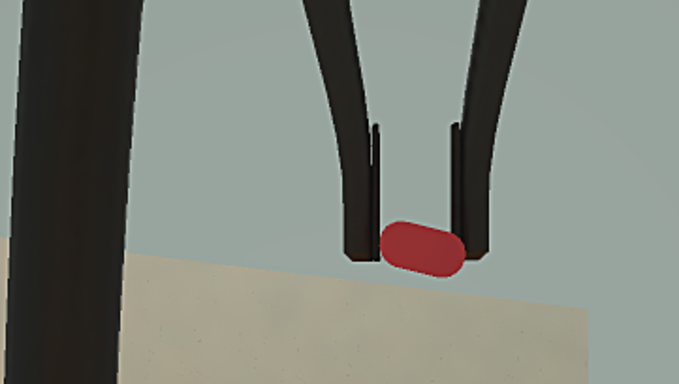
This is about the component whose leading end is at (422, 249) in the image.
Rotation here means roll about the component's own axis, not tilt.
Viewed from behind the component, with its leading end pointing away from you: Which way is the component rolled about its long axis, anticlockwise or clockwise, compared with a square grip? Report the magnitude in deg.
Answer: 14° anticlockwise
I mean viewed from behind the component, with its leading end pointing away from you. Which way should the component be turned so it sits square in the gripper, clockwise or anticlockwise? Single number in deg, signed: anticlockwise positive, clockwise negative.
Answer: -14
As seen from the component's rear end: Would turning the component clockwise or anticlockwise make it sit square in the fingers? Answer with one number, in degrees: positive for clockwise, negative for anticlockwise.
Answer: 14
